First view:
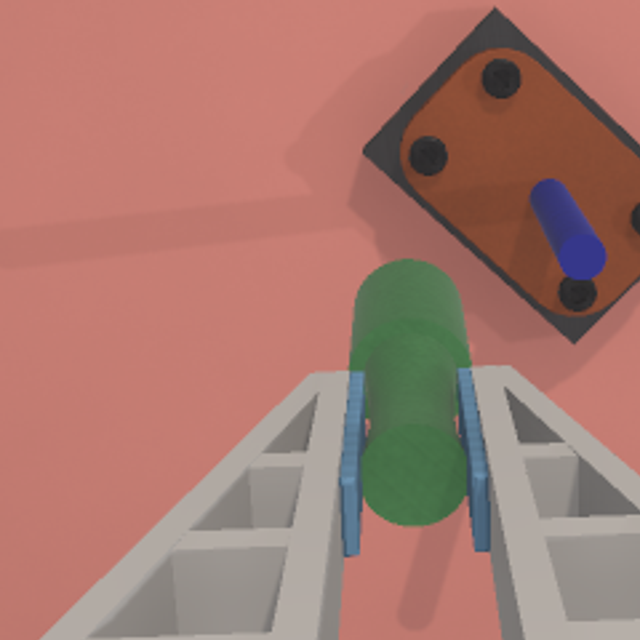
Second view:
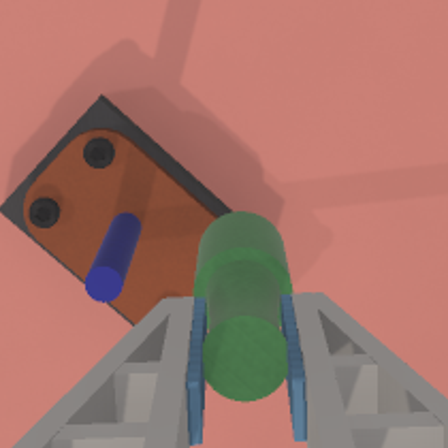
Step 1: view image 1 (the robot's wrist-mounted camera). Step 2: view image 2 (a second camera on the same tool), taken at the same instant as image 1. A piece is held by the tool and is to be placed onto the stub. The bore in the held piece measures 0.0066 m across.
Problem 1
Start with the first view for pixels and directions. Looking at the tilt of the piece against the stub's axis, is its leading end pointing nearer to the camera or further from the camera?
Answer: Nearer
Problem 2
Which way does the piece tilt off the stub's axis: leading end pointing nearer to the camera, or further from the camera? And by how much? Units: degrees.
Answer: Nearer, 2°
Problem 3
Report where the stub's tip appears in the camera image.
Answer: [582, 257]
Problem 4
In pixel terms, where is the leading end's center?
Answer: [408, 310]
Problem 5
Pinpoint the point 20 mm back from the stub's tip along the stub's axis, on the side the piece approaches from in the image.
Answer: [609, 304]
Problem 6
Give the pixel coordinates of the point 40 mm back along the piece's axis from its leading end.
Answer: [413, 450]
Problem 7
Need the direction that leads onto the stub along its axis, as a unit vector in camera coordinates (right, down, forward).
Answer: [-0.01, -0.22, 0.97]
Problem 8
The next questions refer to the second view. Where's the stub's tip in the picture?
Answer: [103, 284]
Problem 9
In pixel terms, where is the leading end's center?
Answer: [241, 253]
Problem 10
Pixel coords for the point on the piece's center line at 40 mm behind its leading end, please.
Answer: [244, 342]
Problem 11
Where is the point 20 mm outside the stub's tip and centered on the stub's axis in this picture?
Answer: [85, 329]
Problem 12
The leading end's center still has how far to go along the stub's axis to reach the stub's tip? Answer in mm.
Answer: 3 mm
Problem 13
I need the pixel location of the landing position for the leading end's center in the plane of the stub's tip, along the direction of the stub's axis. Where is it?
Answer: [241, 248]
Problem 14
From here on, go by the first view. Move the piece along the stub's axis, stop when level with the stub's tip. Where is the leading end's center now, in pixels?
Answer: [407, 303]
